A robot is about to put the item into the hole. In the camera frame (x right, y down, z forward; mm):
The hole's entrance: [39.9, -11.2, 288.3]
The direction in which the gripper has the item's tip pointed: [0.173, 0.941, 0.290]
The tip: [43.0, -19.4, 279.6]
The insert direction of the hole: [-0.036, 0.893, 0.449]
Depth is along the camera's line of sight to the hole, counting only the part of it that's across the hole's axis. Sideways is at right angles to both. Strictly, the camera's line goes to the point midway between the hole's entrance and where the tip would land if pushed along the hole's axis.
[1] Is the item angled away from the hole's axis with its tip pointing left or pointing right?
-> right

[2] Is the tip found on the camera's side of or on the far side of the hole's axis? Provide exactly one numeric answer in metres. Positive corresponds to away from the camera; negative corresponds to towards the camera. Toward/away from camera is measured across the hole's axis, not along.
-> -0.004

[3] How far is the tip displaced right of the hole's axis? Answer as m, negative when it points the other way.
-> 0.003

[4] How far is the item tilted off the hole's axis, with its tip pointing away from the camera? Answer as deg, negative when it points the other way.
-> -7
